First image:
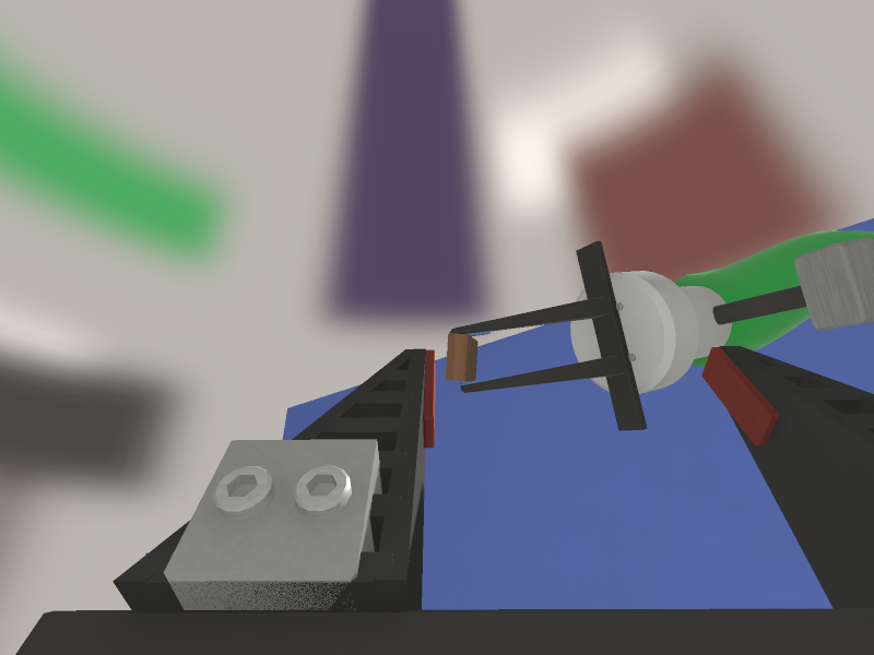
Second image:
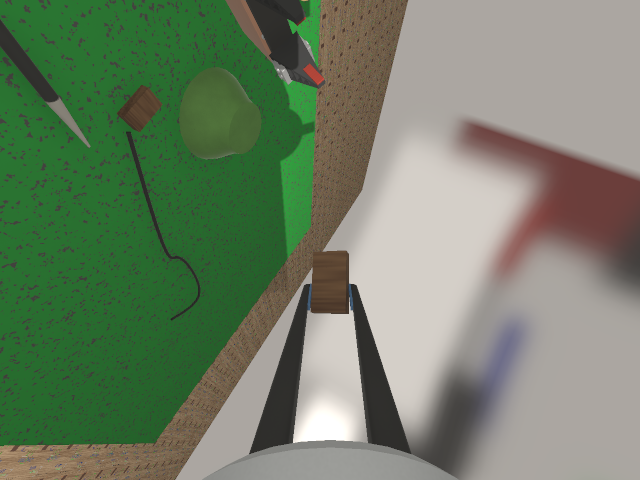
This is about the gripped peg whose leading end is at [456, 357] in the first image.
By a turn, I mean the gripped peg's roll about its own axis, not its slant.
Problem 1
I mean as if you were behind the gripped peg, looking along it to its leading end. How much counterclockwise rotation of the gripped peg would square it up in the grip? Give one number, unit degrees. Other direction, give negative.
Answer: -14.7
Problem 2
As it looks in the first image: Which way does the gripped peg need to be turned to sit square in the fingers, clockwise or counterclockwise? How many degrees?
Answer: Counterclockwise, 14.7°
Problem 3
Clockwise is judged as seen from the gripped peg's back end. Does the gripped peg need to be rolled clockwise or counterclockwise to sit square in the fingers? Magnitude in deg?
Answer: Clockwise, 14.7°
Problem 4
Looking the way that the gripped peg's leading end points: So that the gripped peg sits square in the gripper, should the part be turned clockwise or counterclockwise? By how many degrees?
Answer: Clockwise, 14.7°
